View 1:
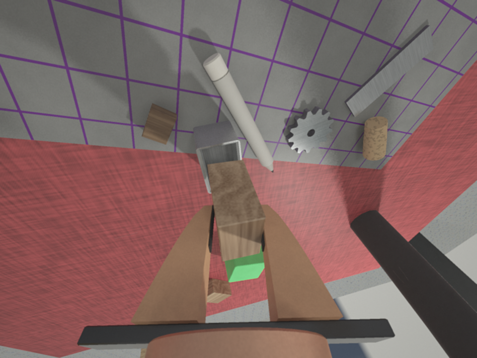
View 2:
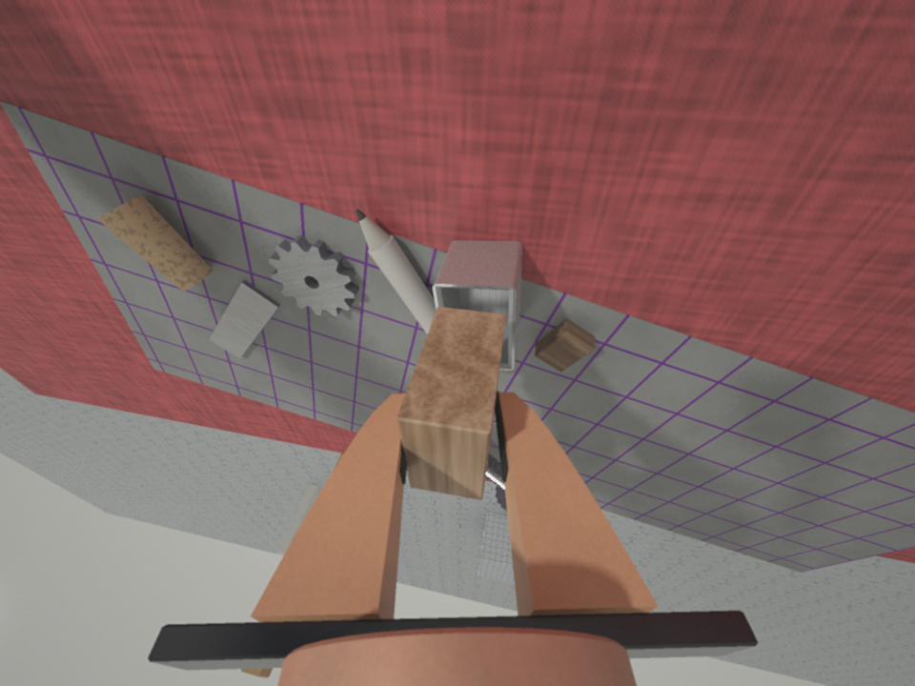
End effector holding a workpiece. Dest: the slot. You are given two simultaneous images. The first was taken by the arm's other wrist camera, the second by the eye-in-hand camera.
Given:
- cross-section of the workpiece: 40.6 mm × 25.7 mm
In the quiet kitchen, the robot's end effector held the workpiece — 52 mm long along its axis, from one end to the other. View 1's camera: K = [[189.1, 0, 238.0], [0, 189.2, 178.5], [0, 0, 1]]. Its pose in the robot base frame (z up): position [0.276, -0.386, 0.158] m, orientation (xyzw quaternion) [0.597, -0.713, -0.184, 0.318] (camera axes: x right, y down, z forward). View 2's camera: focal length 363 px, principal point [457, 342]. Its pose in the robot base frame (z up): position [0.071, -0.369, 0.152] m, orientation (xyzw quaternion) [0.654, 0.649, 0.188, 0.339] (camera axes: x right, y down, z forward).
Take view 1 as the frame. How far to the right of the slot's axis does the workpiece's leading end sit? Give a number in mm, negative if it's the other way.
0.1
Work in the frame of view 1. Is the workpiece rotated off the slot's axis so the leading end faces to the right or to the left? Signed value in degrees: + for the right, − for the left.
1.2
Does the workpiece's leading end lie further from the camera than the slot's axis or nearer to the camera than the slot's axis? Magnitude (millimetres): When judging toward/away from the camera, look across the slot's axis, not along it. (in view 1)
Further, 2.3 mm
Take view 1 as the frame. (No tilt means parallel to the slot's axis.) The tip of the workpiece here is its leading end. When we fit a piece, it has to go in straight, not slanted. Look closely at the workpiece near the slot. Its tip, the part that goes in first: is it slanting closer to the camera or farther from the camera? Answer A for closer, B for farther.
A
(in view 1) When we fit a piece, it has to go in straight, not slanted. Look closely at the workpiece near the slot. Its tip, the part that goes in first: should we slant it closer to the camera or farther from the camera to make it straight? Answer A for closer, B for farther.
B
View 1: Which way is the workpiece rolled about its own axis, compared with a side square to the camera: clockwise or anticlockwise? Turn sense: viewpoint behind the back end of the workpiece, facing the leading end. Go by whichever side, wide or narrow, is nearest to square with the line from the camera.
Clockwise
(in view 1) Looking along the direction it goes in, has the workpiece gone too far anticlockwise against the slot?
No
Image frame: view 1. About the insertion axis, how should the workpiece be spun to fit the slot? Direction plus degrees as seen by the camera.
CCW 5.3°
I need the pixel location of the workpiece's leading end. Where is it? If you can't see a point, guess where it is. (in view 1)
[226, 182]
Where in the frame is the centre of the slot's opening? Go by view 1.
[222, 169]
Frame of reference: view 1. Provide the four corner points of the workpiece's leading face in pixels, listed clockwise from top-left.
[208, 164], [242, 159], [241, 196], [213, 200]
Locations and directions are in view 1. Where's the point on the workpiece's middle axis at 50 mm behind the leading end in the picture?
[241, 239]
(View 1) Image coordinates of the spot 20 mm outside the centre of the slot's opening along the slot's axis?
[227, 185]
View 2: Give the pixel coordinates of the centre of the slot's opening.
[476, 331]
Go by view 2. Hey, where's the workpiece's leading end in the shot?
[470, 349]
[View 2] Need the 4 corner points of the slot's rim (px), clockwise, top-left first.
[439, 289], [508, 292], [508, 366], [450, 361]
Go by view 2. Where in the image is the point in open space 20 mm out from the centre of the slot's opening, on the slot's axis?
[468, 364]
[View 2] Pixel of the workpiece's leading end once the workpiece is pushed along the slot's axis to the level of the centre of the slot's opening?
[475, 327]
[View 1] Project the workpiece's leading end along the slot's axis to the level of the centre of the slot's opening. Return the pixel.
[223, 171]
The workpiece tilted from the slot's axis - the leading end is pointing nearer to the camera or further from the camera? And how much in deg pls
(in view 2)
Further, 2.0 deg
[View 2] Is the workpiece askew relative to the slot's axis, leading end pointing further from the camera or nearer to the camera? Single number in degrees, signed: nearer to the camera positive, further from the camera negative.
-2.0
